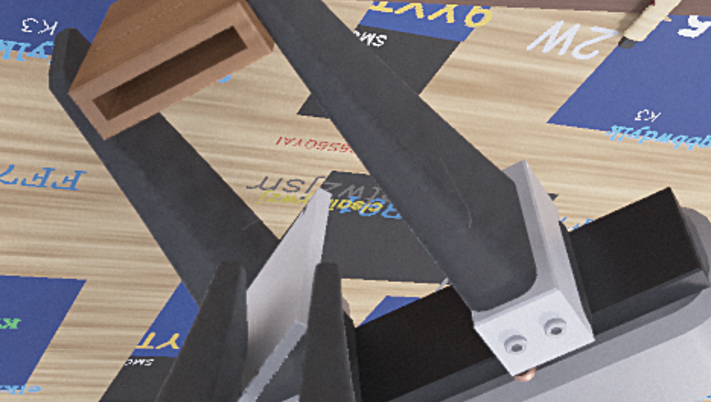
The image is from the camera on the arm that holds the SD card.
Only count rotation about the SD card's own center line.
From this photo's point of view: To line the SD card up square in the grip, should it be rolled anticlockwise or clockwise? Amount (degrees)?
Anticlockwise, 30.2 deg
